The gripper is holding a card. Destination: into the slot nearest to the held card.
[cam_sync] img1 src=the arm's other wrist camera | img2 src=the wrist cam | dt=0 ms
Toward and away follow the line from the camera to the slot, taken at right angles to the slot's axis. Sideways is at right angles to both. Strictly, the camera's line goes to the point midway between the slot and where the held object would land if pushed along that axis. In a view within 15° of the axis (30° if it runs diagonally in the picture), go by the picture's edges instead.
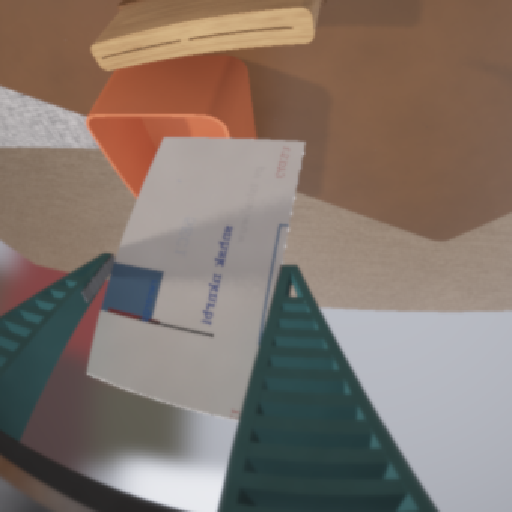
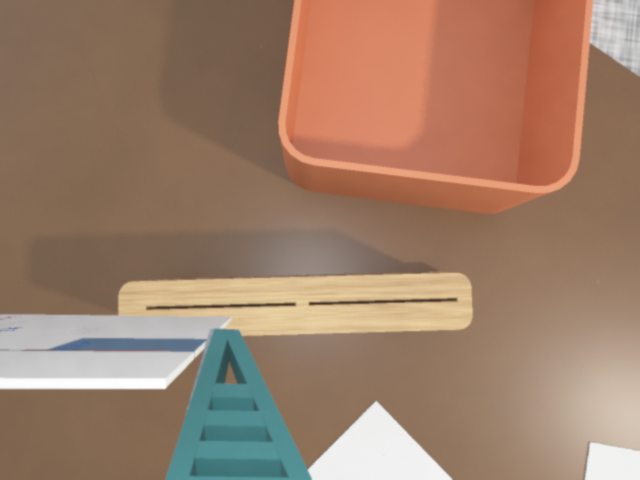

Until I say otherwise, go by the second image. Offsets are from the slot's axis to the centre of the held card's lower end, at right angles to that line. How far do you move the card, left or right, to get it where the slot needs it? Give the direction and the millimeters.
13.9 mm right
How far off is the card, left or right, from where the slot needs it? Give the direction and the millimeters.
13.9 mm left
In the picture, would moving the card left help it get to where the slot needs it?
No
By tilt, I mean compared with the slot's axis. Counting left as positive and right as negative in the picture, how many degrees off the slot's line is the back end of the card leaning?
-3.5°
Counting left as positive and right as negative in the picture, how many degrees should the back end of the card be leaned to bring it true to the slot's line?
3.5°
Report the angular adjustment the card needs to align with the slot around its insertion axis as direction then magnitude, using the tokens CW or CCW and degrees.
CCW 2.5
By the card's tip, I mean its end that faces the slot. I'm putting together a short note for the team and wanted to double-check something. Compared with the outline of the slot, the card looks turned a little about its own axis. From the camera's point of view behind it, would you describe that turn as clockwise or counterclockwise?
Clockwise
